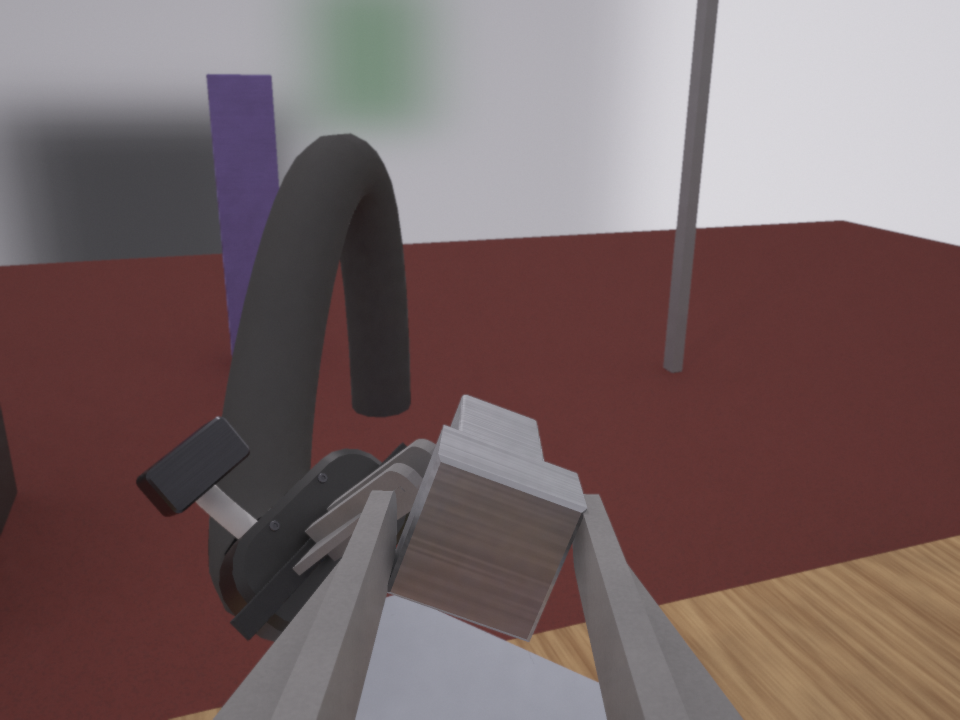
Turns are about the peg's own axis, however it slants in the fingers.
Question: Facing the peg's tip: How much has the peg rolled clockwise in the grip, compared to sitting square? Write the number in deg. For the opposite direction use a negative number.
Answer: -20
